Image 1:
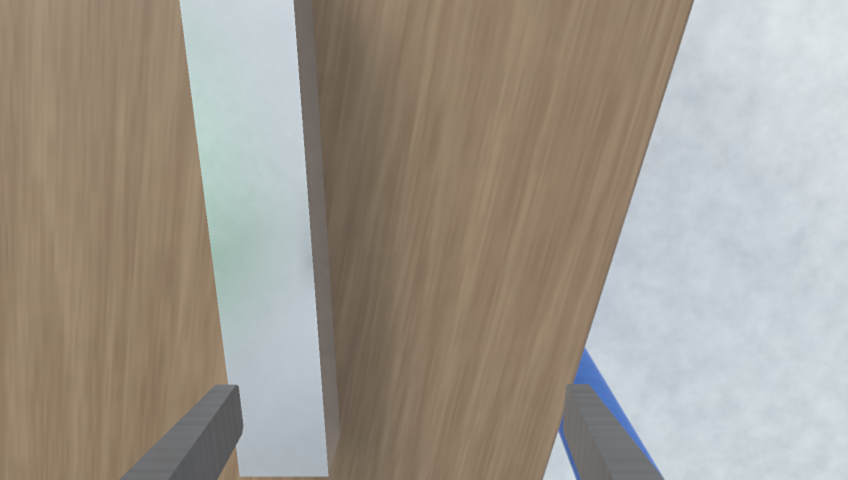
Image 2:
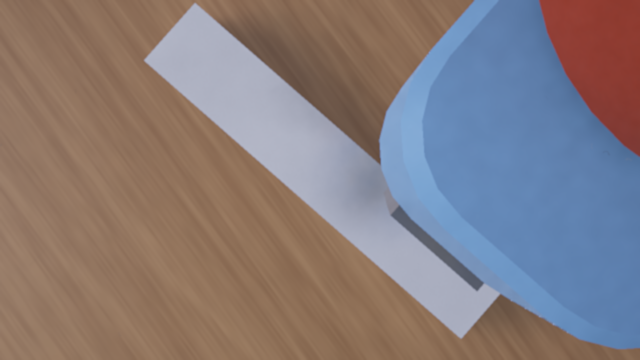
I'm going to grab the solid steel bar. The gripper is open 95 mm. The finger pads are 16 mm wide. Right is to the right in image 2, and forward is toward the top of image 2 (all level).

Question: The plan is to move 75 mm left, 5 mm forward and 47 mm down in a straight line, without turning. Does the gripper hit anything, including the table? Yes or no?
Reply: No
